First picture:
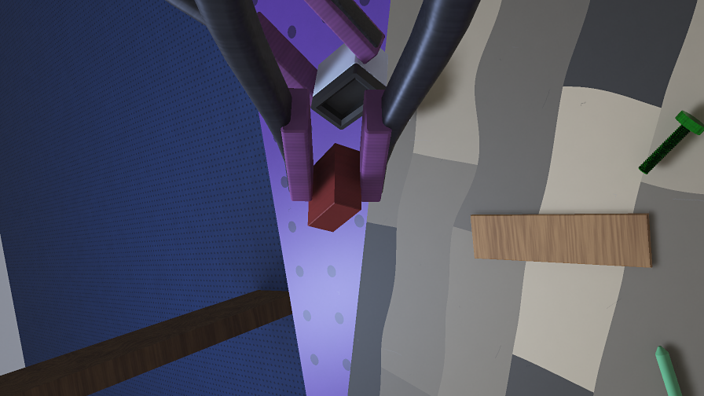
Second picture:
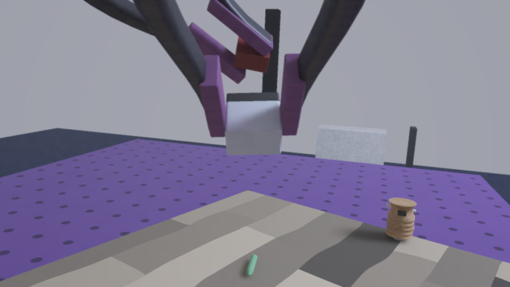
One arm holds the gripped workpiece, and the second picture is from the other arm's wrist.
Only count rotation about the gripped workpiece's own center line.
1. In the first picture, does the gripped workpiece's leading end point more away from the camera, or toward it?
Away
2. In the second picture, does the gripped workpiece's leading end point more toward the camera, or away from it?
Toward
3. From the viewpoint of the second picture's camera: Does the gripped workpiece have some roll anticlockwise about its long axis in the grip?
Yes
